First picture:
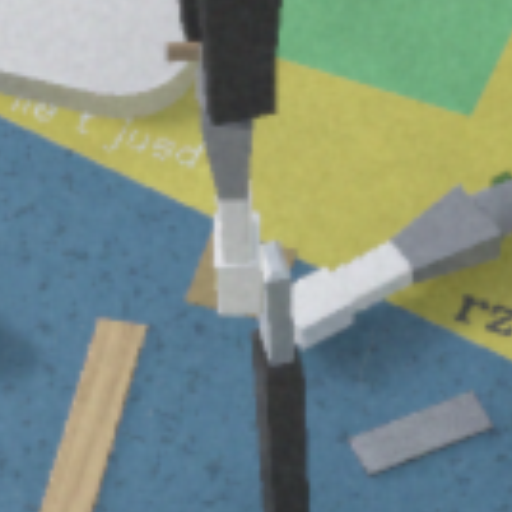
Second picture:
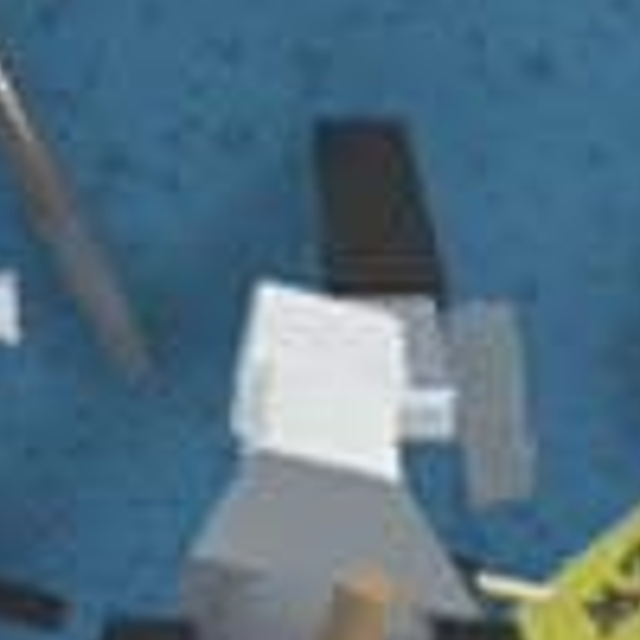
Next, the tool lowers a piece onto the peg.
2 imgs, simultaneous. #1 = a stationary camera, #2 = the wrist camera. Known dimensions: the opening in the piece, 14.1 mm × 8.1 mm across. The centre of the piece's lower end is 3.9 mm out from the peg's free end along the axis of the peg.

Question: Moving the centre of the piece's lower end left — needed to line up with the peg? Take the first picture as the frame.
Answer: no
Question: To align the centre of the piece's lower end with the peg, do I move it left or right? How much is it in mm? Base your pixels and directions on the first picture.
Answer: right, 9 mm
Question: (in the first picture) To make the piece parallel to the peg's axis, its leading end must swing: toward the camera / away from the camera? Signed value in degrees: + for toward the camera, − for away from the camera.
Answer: 1
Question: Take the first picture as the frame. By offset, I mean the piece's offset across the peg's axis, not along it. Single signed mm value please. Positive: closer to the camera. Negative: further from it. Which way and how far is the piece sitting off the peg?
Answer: 13
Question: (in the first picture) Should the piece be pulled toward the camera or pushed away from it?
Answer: pushed
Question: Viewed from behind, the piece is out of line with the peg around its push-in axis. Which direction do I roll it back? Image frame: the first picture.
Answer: Counterclockwise
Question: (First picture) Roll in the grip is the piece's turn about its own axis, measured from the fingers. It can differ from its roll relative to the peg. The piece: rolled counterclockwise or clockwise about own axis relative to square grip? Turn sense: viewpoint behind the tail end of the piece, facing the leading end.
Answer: clockwise
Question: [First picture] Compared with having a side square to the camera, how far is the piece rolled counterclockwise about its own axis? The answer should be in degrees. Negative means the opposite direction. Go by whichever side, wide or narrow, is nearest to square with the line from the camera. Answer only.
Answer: -3
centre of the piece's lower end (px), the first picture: (240, 288)
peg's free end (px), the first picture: (272, 257)
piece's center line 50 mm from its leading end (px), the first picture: (231, 162)
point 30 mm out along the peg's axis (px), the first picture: (268, 182)
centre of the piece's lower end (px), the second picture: (318, 343)
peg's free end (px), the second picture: (403, 420)
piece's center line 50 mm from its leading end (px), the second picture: (320, 519)
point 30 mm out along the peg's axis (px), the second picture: (419, 521)
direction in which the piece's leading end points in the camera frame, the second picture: [-0.06, -0.53, 0.85]
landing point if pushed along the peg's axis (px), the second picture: (318, 332)
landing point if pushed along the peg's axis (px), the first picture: (240, 297)
